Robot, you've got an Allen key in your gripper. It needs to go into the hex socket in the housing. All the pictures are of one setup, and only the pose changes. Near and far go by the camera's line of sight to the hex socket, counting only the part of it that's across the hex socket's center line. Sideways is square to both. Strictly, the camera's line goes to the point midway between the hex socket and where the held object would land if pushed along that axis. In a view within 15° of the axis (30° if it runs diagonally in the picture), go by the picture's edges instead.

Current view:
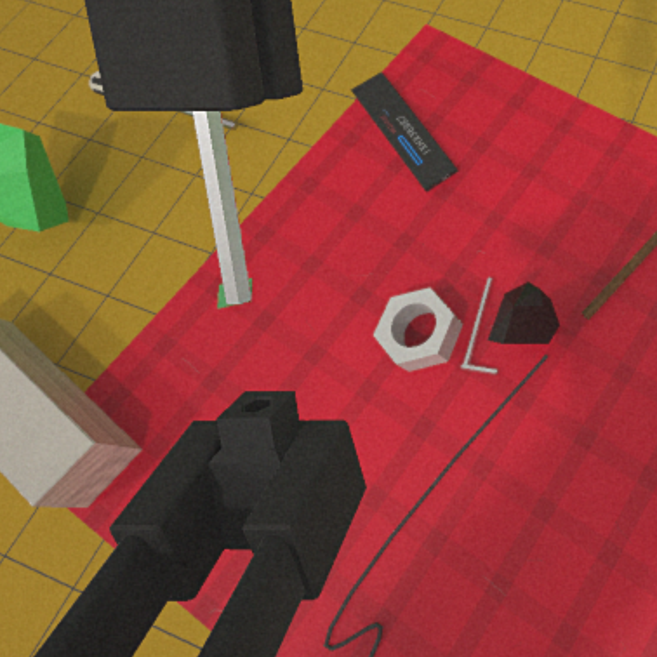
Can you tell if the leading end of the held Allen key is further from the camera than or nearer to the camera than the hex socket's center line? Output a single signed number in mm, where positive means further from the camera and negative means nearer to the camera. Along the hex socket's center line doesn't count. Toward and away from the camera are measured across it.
0.0
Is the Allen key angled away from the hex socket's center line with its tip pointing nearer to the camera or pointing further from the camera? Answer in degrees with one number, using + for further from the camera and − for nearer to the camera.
0.0
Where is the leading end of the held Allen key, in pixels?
(239, 301)
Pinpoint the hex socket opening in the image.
(256, 404)

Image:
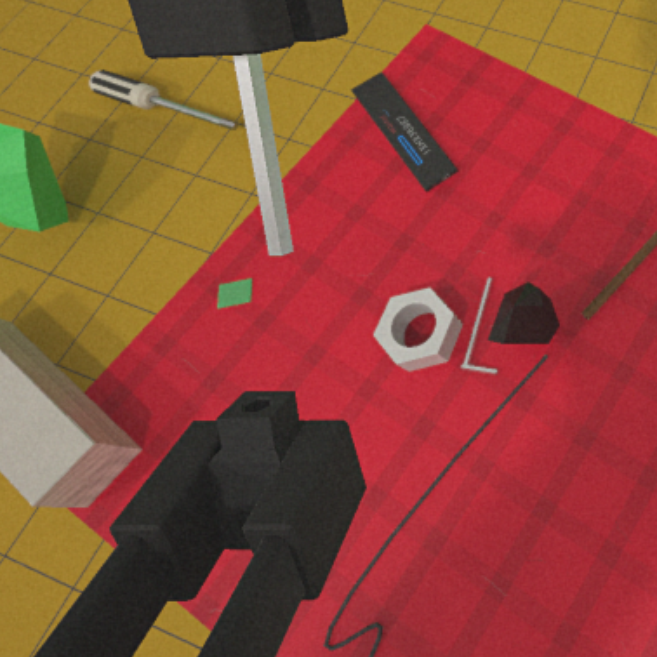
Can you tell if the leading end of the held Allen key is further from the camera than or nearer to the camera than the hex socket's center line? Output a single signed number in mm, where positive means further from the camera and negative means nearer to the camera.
-4.0
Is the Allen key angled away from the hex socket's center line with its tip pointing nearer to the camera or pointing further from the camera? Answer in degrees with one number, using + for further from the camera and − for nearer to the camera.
+3.8
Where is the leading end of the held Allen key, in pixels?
(281, 252)
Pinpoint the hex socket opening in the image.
(256, 404)

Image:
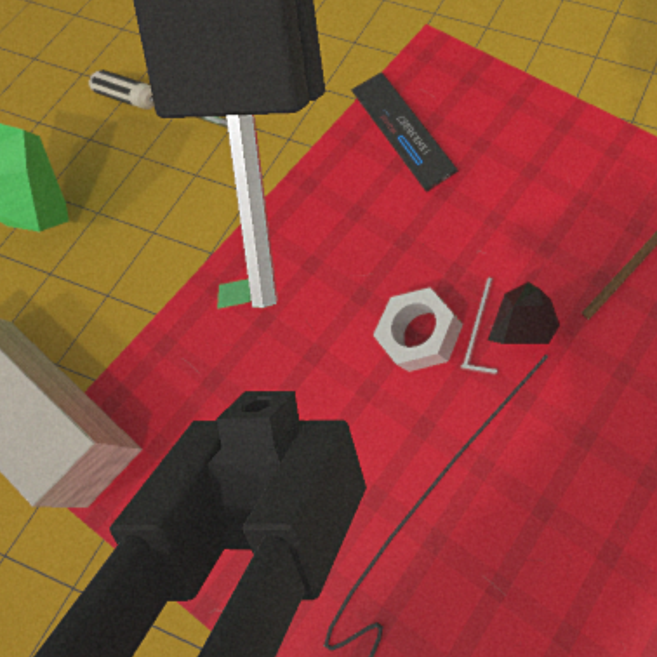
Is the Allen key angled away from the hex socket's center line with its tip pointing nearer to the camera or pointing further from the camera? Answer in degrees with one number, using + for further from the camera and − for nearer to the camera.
-2.0
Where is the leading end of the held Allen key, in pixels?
(265, 304)
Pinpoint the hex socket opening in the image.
(256, 404)

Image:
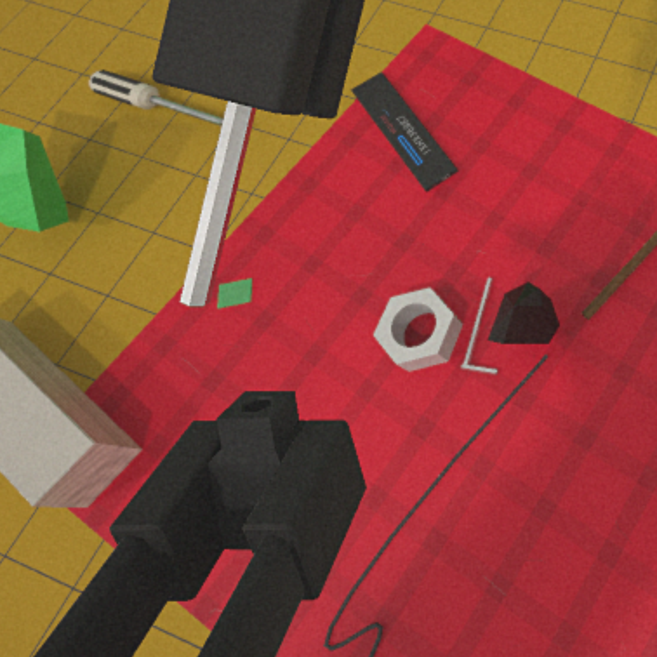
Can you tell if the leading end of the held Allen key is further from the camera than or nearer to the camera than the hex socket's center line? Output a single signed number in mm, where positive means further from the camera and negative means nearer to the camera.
-1.4
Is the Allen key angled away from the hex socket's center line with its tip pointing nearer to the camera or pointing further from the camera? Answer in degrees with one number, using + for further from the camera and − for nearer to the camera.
-1.2
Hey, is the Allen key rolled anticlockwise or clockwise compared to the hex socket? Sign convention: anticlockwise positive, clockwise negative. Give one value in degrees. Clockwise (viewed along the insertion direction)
-20.5
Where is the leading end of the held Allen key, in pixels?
(194, 303)
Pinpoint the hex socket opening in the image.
(256, 404)

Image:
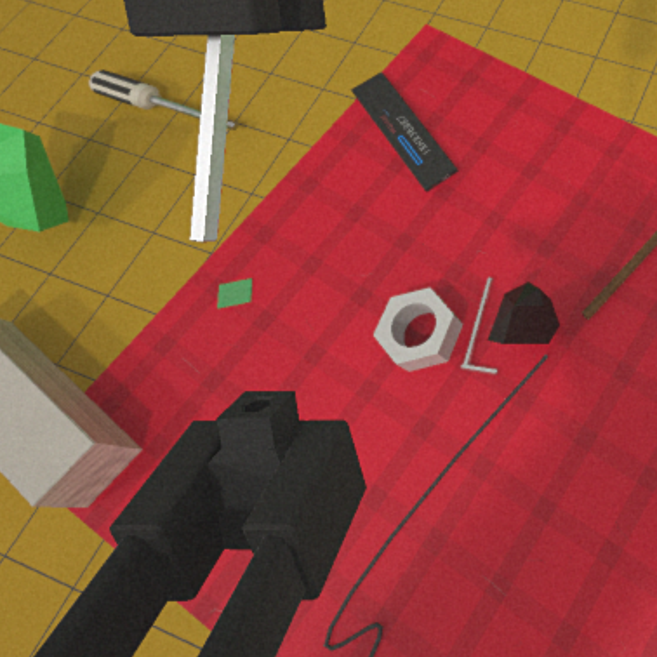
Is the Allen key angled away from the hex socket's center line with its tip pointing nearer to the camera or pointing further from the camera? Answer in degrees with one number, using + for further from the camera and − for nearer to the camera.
-5.5
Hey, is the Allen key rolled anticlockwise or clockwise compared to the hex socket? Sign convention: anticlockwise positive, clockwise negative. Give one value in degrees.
0.0
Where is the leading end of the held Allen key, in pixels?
(204, 240)
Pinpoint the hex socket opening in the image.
(256, 404)
